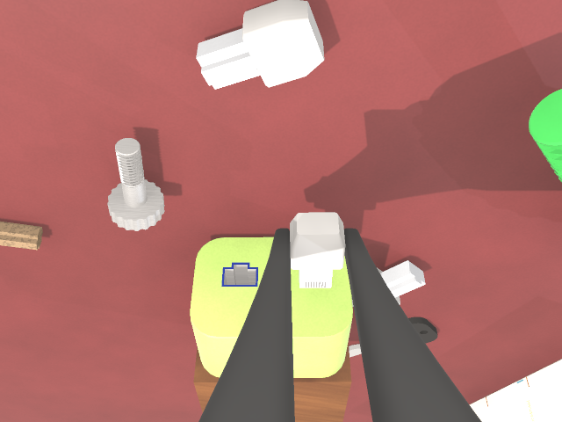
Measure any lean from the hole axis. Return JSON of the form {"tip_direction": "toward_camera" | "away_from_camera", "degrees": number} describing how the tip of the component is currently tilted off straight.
{"tip_direction": "toward_camera", "degrees": 2.5}
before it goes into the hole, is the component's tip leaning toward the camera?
yes
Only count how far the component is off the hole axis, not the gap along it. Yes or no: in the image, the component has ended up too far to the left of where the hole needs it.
No
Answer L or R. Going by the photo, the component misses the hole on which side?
R
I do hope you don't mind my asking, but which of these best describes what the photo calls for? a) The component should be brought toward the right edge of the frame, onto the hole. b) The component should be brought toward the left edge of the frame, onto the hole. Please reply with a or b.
b
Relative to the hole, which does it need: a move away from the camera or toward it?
away
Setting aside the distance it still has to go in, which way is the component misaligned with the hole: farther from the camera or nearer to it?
Nearer
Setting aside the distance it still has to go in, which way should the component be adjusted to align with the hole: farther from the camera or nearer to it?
Farther
